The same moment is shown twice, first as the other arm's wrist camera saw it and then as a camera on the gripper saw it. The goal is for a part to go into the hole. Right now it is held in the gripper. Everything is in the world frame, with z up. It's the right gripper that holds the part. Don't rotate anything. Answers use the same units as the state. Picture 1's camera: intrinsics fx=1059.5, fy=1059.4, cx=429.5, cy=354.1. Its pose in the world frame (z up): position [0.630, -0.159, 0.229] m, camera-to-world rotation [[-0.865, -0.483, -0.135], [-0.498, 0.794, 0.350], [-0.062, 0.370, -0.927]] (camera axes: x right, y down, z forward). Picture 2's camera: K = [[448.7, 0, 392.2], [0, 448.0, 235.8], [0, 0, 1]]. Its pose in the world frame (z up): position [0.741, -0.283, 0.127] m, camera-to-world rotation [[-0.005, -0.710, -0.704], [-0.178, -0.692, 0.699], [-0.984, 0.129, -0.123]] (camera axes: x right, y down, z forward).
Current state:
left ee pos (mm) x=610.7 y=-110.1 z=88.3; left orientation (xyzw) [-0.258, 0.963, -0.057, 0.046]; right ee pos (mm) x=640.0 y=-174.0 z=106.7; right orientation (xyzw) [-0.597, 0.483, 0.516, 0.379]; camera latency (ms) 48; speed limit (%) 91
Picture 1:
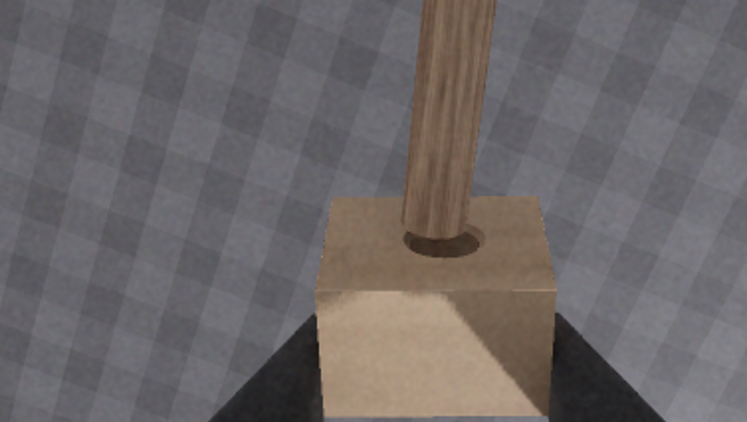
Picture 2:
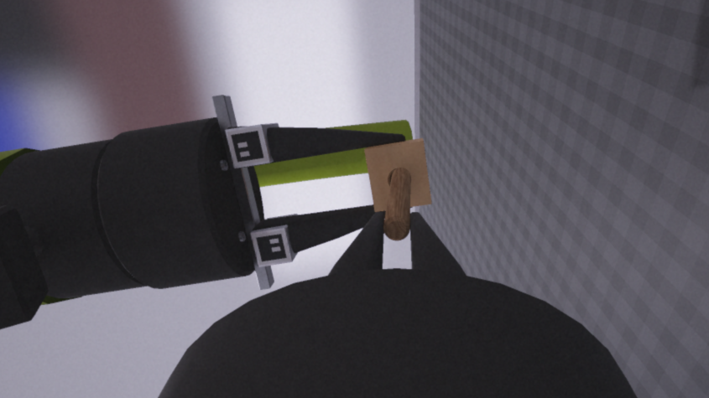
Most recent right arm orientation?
[-0.597, 0.483, 0.516, 0.379]

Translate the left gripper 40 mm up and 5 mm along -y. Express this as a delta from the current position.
x=0.0 y=-5.0 z=40.0

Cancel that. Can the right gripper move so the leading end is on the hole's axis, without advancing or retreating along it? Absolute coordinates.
x=638.5 y=-174.6 z=107.6
